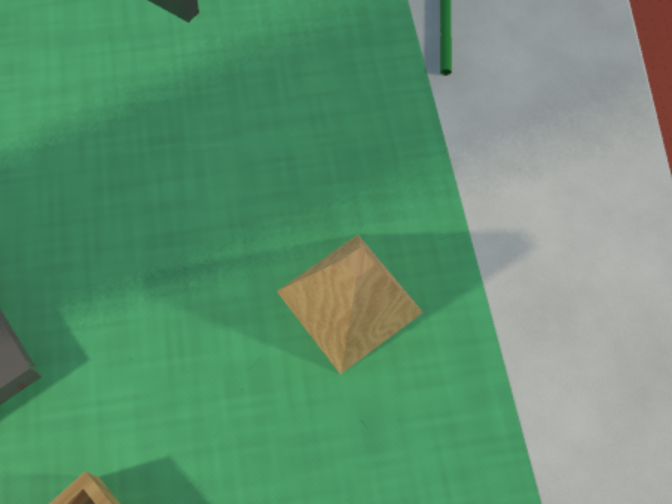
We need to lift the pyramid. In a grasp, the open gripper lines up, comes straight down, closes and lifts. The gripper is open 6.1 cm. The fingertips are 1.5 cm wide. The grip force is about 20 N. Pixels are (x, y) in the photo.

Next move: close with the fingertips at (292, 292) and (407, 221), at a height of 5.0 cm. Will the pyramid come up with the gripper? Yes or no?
Yes
